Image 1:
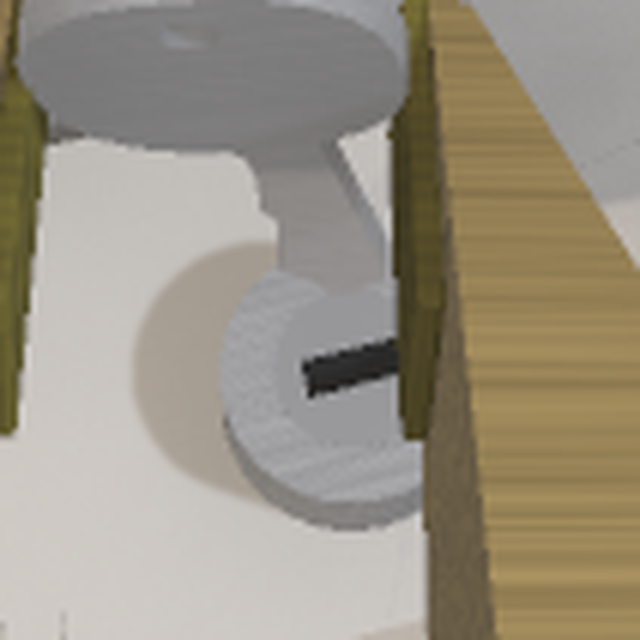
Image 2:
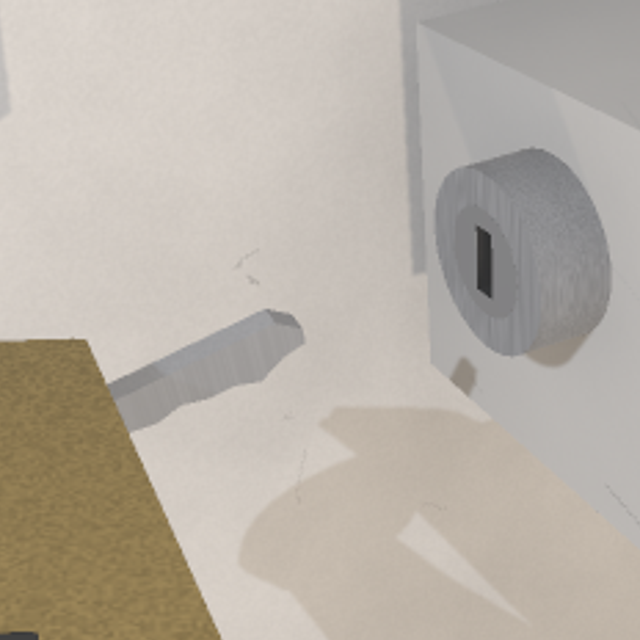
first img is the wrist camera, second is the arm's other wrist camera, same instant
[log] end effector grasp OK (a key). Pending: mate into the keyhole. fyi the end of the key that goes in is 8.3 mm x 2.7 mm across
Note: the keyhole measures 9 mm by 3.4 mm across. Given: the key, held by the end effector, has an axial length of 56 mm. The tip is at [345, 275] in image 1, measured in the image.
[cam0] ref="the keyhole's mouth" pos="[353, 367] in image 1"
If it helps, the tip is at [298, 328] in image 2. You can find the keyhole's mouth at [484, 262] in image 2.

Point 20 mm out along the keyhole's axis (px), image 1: [357, 290]
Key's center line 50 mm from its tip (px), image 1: [195, 18]
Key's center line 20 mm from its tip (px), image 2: [144, 403]
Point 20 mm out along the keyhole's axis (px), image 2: [336, 307]
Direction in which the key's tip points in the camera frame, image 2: [0.90, -0.42, 0.14]
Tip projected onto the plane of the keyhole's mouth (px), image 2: [486, 271]
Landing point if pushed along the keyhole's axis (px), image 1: [342, 373]

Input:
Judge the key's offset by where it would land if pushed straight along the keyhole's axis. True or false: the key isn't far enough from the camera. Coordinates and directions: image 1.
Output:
True

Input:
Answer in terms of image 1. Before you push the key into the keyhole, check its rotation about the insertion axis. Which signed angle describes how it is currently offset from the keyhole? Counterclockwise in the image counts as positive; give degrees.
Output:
-14.3°

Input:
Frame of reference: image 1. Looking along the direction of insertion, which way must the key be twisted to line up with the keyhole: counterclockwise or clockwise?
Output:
counterclockwise

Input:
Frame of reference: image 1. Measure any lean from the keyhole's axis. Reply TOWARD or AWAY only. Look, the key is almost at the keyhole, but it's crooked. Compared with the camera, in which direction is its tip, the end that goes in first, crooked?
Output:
AWAY

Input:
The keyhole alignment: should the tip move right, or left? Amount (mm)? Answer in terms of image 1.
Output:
Right, 1 mm

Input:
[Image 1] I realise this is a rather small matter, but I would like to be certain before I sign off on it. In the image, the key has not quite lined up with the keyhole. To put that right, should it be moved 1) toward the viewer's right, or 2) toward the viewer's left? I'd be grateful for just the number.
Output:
1

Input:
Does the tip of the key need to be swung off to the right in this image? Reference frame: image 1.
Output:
No.

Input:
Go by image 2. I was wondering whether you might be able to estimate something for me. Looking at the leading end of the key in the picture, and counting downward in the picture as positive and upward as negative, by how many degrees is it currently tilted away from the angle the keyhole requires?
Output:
-8.7°
